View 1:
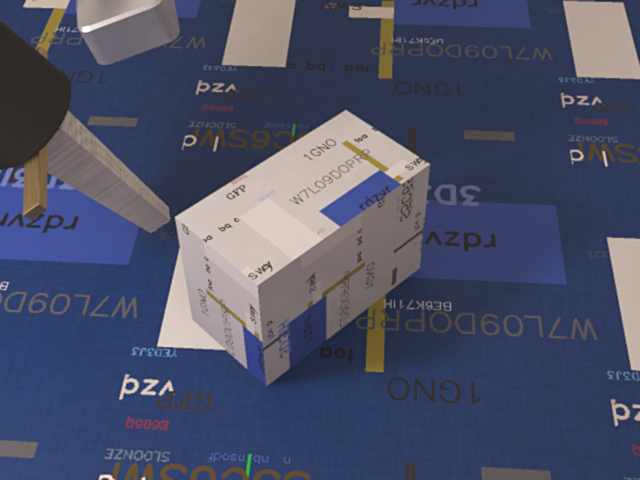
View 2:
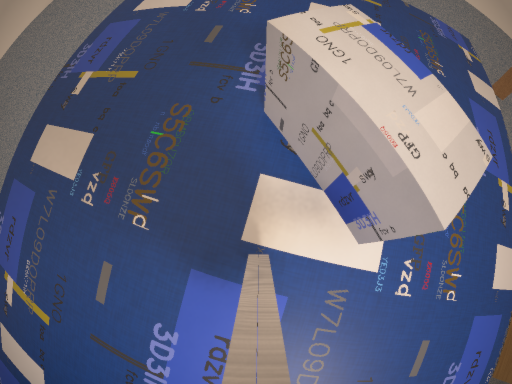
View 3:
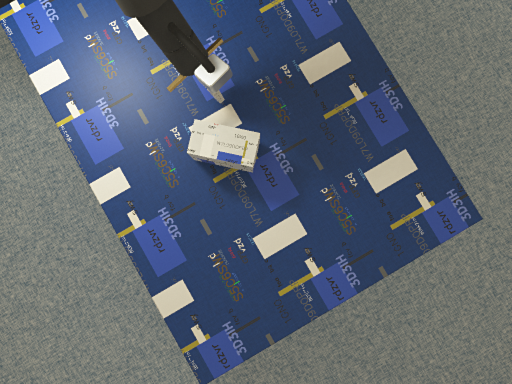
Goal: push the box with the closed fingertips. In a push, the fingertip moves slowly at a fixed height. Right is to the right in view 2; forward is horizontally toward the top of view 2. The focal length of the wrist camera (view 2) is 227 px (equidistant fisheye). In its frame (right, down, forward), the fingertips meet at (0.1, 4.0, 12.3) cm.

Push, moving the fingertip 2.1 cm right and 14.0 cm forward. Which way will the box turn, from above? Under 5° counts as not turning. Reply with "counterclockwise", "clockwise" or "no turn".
clockwise

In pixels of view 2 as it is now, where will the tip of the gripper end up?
(284, 71)

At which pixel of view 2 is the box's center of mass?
(364, 123)

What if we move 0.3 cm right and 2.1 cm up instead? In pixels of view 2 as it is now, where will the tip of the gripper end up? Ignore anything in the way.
(265, 265)

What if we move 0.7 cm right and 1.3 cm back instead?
(270, 286)

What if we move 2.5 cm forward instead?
(258, 219)
